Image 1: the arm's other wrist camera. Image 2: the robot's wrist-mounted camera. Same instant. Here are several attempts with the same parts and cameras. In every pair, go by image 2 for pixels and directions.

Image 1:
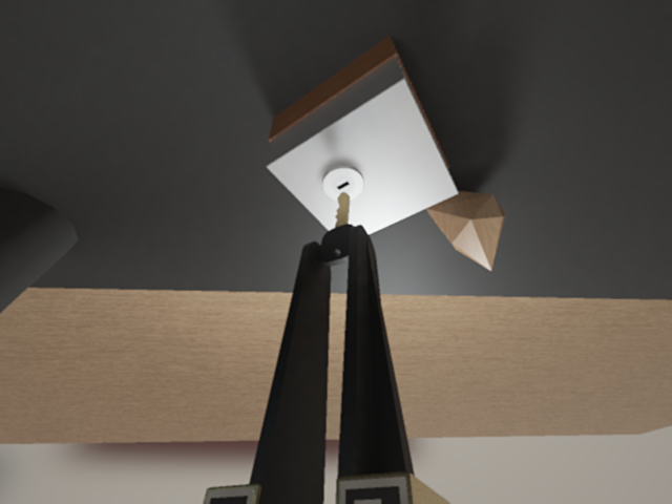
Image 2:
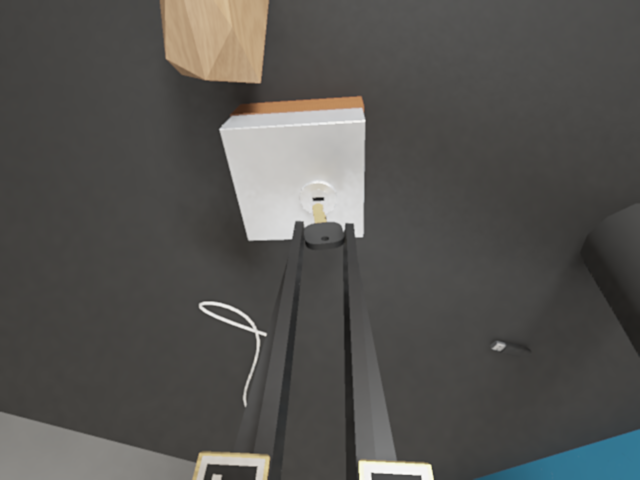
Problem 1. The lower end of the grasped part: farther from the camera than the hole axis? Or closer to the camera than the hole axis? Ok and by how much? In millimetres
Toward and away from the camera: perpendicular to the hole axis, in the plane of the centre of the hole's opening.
0.1 mm farther

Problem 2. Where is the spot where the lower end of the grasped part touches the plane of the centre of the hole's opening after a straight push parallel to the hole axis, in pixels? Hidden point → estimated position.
[318, 199]

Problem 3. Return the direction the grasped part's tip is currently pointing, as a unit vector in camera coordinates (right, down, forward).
[-0.10, -0.55, 0.83]

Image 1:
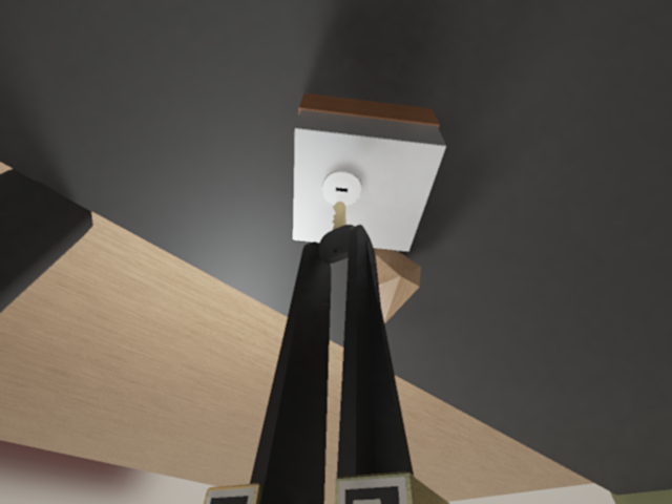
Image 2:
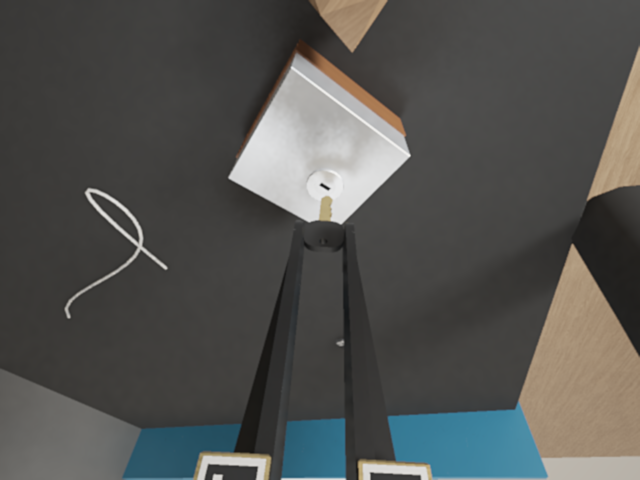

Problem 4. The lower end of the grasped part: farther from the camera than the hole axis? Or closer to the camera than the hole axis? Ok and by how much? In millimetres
0.6 mm closer

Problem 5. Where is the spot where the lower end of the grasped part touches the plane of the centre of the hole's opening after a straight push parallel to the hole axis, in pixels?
[327, 186]

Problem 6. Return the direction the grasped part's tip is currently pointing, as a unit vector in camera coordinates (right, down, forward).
[0.07, -0.68, 0.73]
